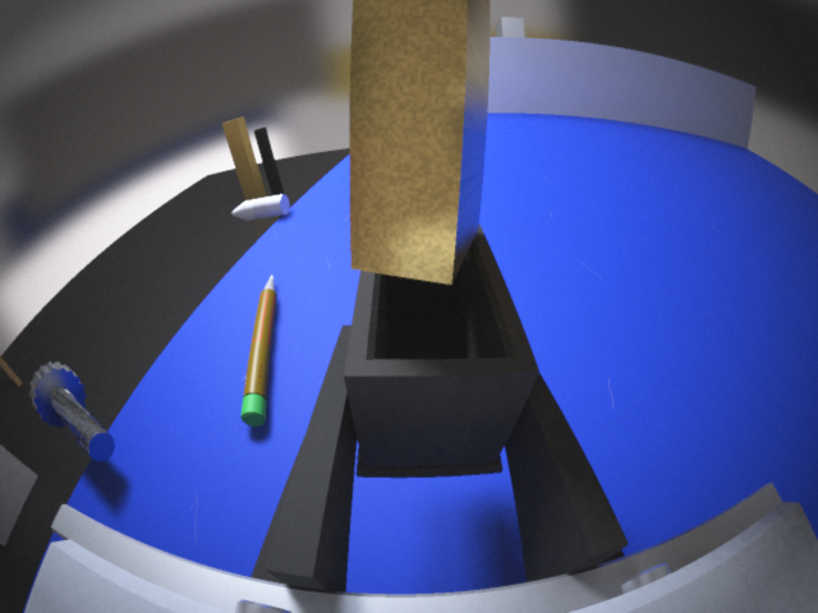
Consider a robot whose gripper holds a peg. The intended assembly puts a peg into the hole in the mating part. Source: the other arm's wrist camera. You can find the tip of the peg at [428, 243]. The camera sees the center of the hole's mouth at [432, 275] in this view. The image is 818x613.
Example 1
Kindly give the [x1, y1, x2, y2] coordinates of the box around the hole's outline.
[373, 228, 508, 354]

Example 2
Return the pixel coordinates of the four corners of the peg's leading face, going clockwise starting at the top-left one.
[351, 269], [415, 220], [478, 227], [451, 284]

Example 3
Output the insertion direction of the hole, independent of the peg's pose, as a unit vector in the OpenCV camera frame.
[0.01, 0.79, 0.62]

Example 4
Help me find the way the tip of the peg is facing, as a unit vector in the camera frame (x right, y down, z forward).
[-0.03, 0.89, 0.45]

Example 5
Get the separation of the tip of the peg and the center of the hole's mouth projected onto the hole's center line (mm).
4.2 mm

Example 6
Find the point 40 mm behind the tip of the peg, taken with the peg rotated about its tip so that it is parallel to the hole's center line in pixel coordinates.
[433, 15]

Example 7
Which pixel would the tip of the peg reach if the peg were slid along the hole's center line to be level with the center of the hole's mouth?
[428, 262]

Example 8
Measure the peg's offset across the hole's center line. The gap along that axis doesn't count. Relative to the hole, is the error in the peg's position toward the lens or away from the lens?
Away from the lens

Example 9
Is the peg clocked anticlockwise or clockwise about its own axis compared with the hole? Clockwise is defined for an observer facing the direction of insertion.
clockwise

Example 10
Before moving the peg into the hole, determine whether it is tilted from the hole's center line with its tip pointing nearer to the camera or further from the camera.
nearer

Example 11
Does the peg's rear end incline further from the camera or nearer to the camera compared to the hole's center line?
further

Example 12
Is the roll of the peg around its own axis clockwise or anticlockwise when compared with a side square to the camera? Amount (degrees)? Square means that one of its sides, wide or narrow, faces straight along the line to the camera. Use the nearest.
clockwise, 13.0°
